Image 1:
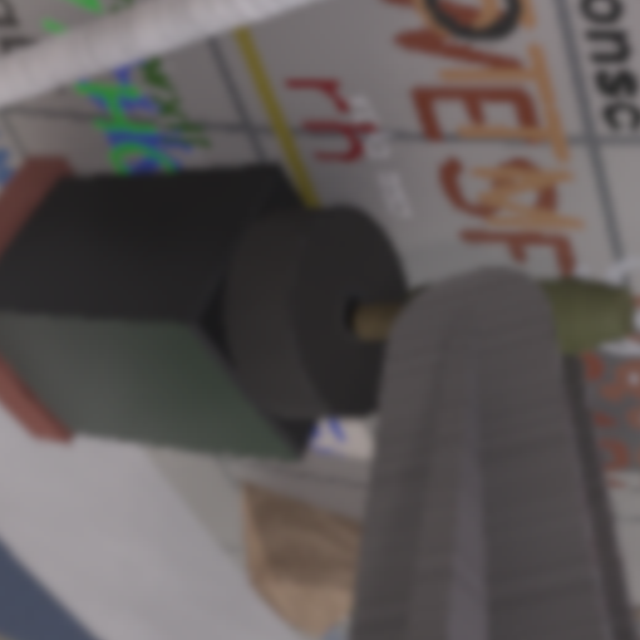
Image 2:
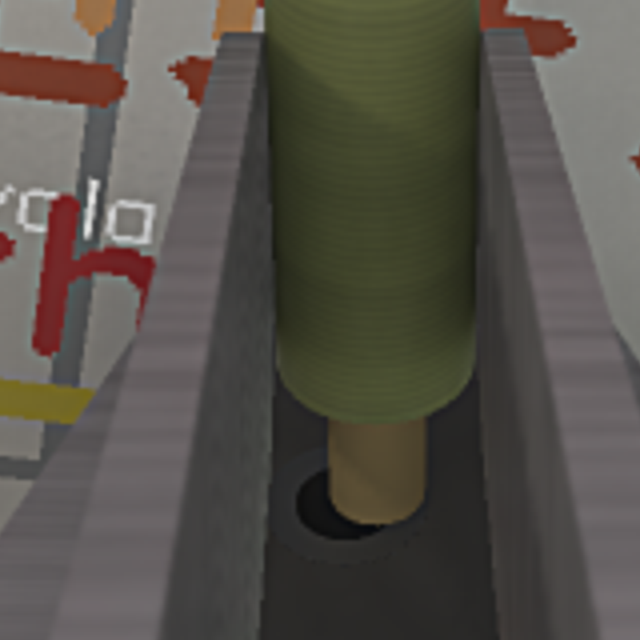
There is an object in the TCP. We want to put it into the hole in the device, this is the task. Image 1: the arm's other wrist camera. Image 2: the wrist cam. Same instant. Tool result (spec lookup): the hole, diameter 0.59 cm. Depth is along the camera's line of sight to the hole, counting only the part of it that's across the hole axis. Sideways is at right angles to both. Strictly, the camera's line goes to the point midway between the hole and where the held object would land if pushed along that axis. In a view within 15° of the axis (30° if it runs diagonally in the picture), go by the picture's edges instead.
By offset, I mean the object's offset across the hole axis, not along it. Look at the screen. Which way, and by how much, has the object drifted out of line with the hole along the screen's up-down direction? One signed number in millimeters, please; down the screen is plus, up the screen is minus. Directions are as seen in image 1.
+1 mm
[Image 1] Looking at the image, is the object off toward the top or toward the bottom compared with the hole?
It's off toward the bottom of the image.
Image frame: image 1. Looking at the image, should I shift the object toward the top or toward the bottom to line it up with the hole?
Shift it toward the top of the image.
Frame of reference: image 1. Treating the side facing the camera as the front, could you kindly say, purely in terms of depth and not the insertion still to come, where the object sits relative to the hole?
Behind it
